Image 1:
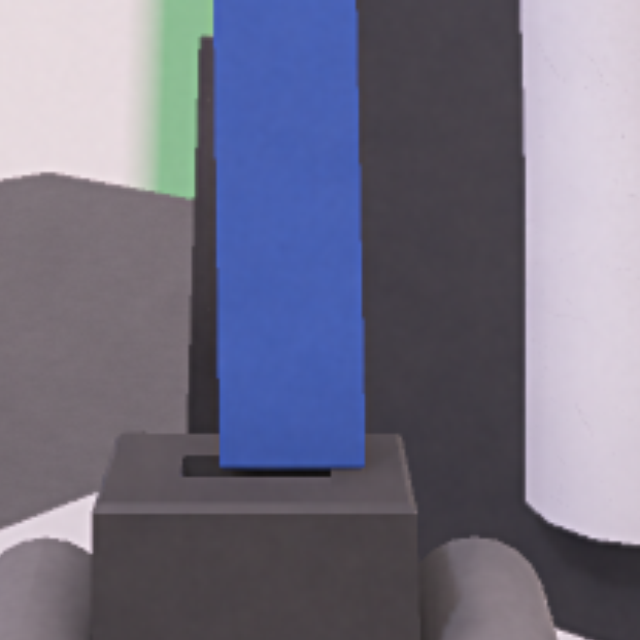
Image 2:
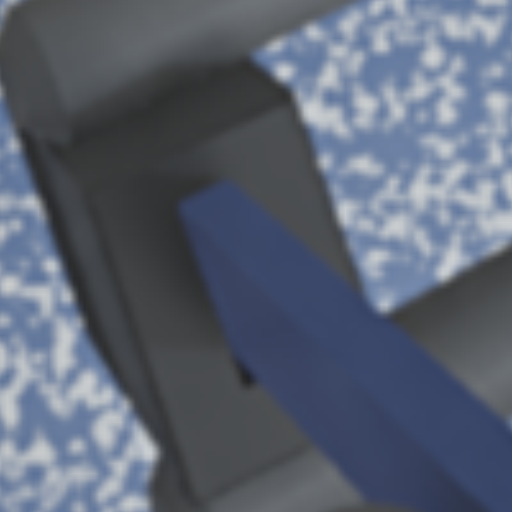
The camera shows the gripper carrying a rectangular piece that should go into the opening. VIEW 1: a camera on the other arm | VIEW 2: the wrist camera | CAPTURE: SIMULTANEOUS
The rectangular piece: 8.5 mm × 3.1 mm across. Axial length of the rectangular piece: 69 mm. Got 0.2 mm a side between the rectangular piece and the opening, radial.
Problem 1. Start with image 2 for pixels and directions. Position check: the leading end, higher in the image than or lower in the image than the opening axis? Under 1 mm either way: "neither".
higher
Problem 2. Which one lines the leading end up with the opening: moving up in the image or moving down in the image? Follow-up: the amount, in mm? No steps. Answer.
down, 2 mm
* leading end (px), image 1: (292,461)
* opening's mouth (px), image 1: (255,466)
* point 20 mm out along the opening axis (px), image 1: (250,123)
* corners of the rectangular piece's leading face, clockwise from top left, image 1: (221,452), (362,451), (365,470), (220,471)
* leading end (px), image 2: (229,263)
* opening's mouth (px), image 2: (245,298)
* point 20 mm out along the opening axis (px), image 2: (341,410)
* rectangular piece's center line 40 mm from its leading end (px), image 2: (469,503)
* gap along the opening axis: 0 mm
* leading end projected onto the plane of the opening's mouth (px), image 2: (228,263)
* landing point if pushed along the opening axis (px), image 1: (292,464)
